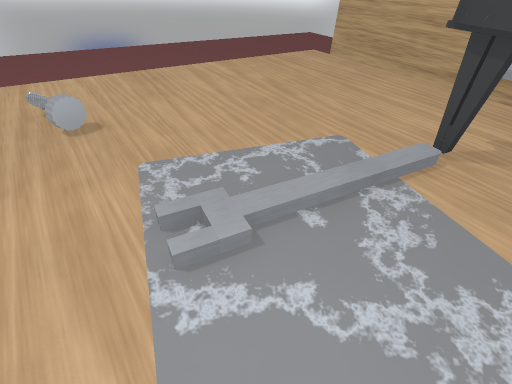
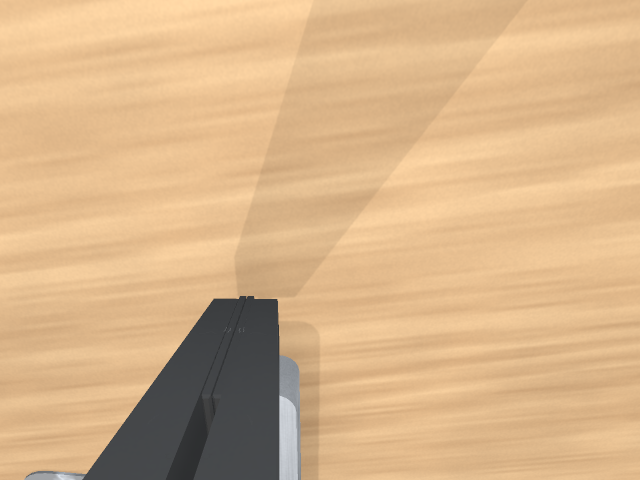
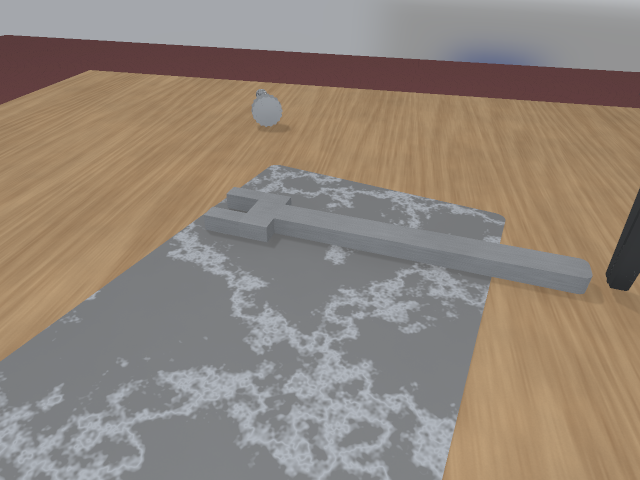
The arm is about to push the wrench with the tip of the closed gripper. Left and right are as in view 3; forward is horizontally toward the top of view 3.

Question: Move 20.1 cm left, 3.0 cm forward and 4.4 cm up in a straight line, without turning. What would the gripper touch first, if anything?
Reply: The wrench
